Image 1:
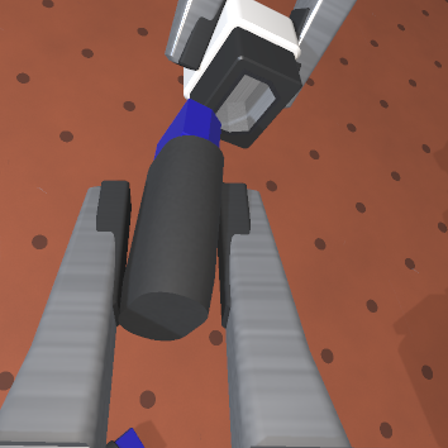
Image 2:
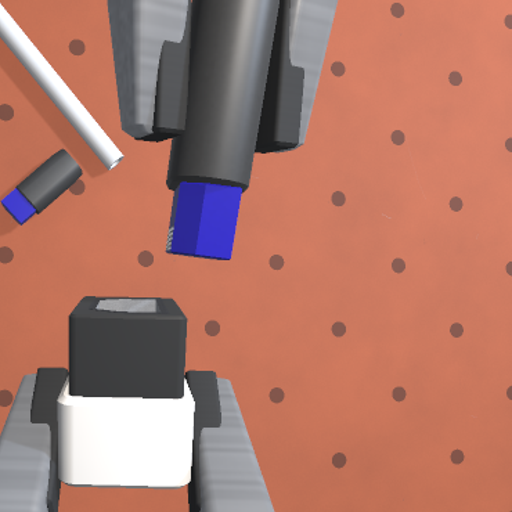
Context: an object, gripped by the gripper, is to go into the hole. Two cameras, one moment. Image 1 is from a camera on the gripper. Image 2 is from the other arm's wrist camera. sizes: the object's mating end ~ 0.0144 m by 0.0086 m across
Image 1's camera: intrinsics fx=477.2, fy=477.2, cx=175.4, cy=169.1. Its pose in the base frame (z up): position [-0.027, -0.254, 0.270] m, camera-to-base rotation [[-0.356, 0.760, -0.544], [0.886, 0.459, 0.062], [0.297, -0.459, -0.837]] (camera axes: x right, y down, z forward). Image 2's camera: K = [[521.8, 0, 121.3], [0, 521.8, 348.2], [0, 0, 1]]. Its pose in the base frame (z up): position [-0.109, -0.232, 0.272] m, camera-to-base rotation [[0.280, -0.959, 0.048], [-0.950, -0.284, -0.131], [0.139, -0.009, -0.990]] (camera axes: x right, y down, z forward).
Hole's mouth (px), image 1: x=243, y=107
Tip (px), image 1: x=190, y=130
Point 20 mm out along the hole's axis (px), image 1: x=252, y=177
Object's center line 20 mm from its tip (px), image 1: x=179, y=205
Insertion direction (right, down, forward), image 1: [0.01, -0.74, 0.67]
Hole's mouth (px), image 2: x=128, y=305
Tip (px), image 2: x=194, y=256
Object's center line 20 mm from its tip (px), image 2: x=214, y=122
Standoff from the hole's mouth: 7 mm
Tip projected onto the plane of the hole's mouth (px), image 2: x=192, y=302
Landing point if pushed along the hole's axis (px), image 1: x=190, y=107
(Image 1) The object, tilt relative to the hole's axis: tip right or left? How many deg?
6° right
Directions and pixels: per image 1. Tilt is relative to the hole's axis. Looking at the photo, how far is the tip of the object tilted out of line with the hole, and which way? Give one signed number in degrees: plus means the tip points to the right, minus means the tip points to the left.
6°
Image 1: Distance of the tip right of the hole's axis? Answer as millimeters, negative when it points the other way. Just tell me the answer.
-11
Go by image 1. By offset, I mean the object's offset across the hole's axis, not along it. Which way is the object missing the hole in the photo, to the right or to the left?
It's missing it to the left.
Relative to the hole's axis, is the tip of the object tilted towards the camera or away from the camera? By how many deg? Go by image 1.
2° away
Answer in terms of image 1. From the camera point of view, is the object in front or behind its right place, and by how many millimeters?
In front, 1 mm
